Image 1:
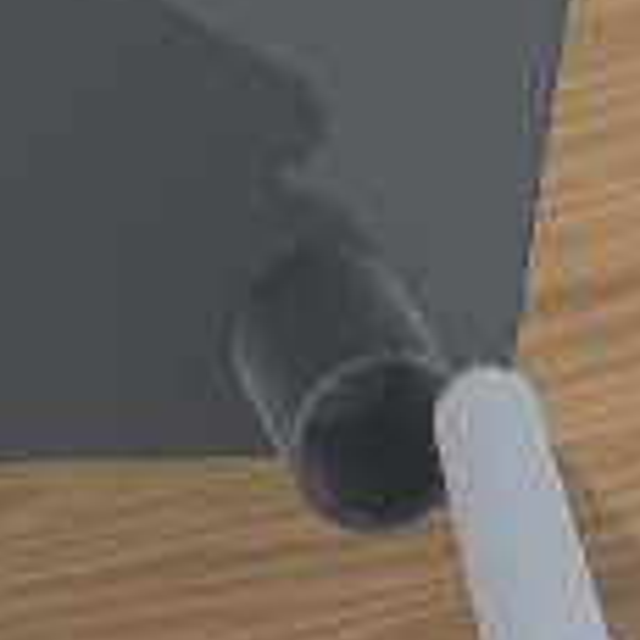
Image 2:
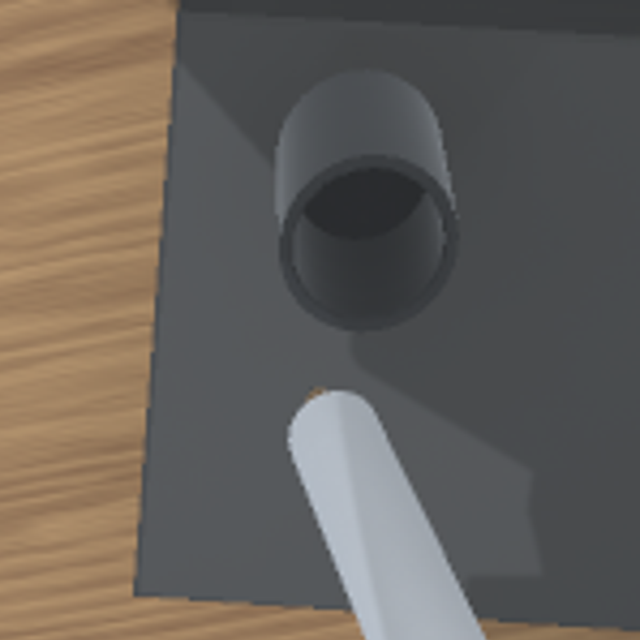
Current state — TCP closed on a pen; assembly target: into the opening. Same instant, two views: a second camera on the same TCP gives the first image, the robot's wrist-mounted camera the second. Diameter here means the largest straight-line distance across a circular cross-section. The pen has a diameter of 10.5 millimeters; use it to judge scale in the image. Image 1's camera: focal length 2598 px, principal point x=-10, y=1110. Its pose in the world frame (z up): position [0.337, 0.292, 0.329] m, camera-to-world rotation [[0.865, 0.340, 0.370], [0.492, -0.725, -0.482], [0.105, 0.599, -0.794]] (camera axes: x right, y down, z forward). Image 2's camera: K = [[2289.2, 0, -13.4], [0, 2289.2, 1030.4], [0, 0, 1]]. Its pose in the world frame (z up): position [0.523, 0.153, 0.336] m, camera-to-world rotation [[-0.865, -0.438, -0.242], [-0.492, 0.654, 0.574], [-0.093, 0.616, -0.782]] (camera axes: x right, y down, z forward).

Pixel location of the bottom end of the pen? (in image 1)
x=471, y=362
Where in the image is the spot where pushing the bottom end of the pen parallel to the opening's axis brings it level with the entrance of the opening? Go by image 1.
x=444, y=323
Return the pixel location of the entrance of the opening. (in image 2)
x=368, y=245
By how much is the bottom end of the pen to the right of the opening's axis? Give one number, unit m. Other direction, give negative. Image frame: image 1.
0.0056
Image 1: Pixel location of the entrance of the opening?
x=382, y=444
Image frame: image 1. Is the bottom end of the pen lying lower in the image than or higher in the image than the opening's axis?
Higher
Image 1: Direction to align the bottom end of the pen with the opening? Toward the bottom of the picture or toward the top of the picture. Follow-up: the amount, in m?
0.0137 m down
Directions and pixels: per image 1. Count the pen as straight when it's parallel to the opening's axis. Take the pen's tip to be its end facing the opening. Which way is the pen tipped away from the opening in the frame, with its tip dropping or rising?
rising
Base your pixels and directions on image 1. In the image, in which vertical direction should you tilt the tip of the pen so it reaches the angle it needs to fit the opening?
Down
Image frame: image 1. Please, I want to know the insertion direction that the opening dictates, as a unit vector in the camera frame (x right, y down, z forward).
[-0.10, -0.60, 0.79]
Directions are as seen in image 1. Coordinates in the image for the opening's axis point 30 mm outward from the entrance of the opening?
x=447, y=558
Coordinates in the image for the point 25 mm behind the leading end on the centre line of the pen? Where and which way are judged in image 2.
x=350, y=473
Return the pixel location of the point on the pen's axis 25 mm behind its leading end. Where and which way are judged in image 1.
x=497, y=464
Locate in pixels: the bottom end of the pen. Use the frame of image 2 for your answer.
x=313, y=390
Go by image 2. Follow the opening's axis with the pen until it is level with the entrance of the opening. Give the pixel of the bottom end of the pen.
x=312, y=353
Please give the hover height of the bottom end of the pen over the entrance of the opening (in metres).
0.0118
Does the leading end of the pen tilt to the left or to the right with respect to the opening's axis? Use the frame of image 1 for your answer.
Right
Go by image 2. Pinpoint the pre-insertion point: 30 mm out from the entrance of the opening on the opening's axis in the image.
x=378, y=339
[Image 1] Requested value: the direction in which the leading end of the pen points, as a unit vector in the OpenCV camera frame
[0.04, -0.62, 0.78]
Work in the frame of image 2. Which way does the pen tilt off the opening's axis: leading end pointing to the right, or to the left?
Left
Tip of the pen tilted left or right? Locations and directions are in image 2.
Left
